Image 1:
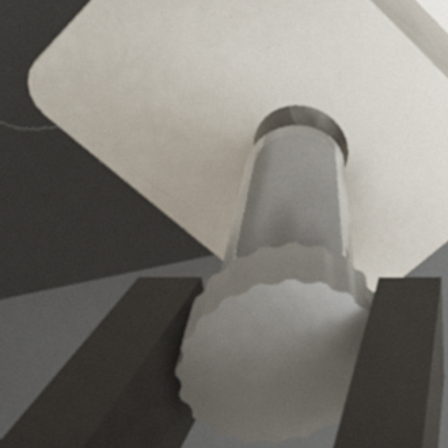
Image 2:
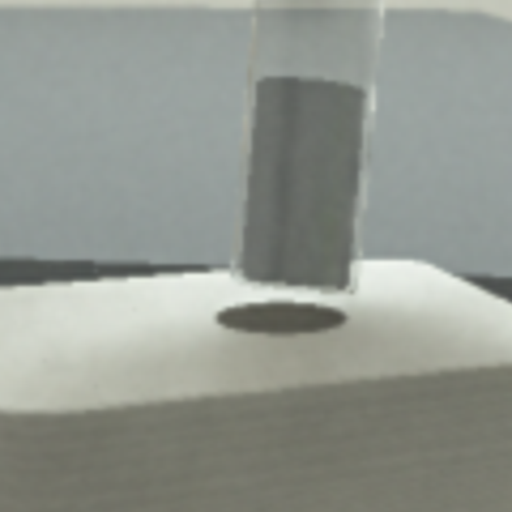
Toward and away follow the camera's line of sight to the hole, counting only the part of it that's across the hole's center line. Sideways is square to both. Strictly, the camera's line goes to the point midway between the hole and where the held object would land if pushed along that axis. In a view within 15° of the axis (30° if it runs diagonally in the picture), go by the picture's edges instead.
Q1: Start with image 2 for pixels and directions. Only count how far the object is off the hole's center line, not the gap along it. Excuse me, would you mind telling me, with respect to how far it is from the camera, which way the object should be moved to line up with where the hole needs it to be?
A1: Farther from the camera
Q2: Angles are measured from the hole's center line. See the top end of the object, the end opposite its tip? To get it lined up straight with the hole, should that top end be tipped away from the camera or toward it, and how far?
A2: Toward the camera, 14 degrees.
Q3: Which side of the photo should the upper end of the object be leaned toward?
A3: The left.
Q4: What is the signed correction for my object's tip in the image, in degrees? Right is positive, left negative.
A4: 5°
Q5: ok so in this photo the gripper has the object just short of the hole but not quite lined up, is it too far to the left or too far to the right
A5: too far to the right
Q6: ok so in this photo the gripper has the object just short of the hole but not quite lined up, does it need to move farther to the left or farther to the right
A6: farther to the left
